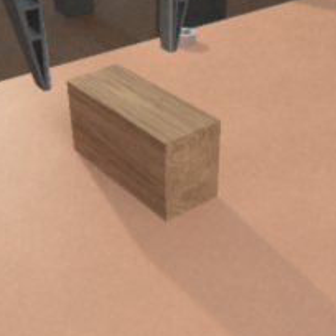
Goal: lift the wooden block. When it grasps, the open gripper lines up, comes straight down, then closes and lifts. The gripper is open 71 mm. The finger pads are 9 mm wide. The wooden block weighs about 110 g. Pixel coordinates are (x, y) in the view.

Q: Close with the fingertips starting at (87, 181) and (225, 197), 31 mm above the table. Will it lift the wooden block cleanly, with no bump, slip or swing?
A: No
